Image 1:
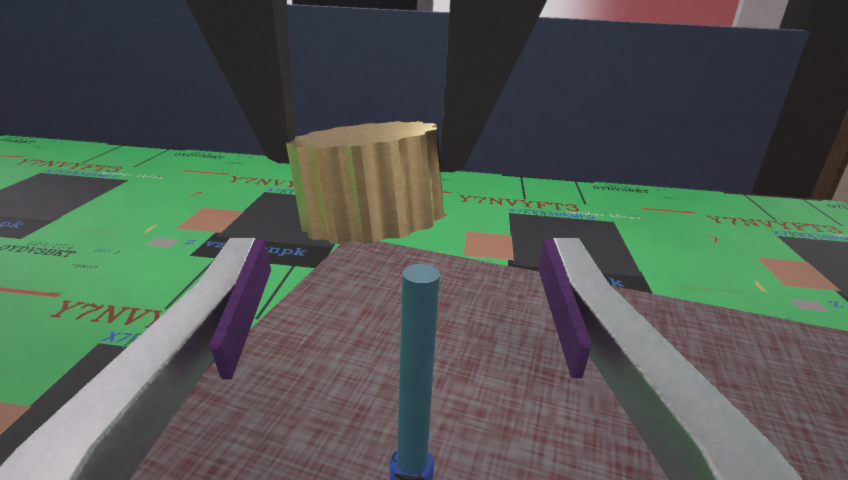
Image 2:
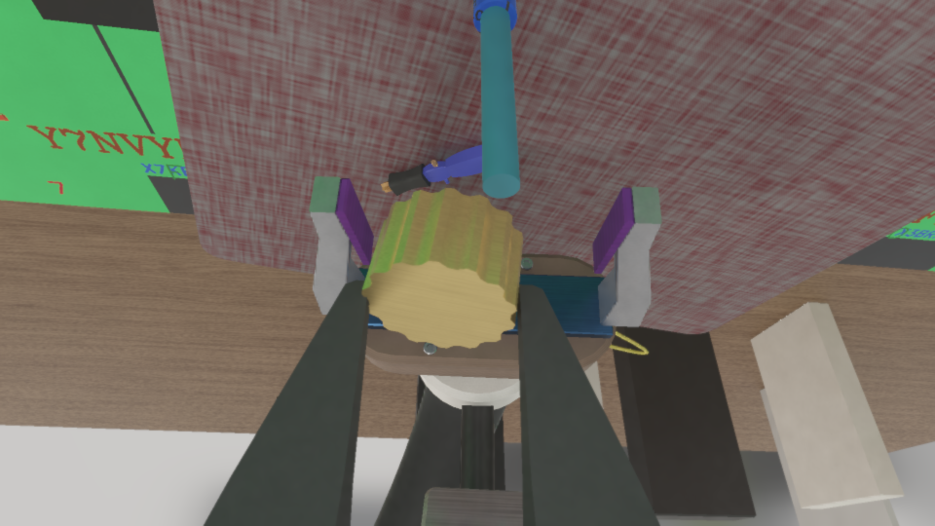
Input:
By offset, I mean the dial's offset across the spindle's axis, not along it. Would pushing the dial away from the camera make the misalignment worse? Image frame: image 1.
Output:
No
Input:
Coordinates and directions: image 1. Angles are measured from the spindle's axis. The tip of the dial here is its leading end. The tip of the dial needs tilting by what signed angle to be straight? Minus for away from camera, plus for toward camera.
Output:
-7°
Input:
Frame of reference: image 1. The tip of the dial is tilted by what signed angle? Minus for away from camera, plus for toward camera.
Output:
+7°
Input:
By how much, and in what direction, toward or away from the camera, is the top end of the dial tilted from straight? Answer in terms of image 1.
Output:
7° away from the camera
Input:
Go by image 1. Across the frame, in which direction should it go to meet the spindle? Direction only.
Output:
right
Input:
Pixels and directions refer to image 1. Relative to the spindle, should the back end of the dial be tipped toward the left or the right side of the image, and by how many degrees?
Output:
Toward the right side, 7 degrees
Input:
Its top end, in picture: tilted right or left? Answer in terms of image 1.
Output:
left
